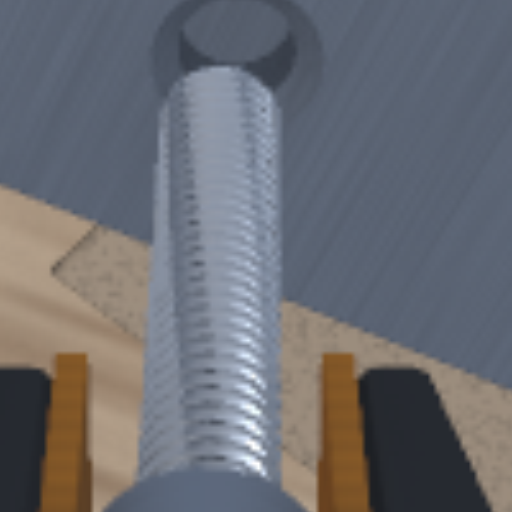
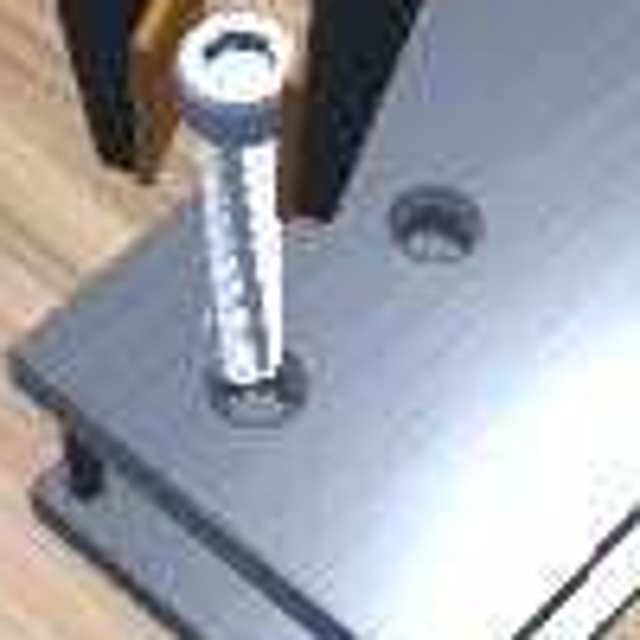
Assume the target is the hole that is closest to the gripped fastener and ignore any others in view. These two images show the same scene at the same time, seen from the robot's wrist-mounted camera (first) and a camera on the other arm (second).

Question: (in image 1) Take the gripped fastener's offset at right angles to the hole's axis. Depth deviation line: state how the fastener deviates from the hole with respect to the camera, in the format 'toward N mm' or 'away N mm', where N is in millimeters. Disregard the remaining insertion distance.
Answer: away 0.6 mm
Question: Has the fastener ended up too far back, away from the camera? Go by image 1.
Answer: Yes
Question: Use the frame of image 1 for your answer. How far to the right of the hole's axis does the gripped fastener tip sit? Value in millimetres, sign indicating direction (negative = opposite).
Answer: -1.2
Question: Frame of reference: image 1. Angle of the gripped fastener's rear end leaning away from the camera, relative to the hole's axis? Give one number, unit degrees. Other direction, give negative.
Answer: 1
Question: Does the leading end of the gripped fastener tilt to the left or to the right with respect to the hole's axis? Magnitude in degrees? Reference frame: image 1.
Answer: right, 1°
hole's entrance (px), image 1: (237, 62)
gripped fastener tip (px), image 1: (220, 113)
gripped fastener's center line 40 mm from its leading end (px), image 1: (208, 481)
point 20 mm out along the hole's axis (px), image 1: (240, 209)
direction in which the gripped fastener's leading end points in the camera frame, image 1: [0.02, -0.52, 0.85]
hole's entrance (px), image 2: (257, 385)
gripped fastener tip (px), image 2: (245, 357)
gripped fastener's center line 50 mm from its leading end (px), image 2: (239, 74)
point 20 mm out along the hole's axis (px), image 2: (260, 286)
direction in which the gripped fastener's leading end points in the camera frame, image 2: [-0.03, 0.47, 0.88]
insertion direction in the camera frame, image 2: [-0.05, 0.48, 0.88]
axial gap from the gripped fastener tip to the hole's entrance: 6.2 mm
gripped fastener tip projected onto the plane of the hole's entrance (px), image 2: (245, 386)
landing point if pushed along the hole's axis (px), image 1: (219, 70)
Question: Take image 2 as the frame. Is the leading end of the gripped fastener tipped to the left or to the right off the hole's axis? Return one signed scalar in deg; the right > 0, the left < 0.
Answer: 1
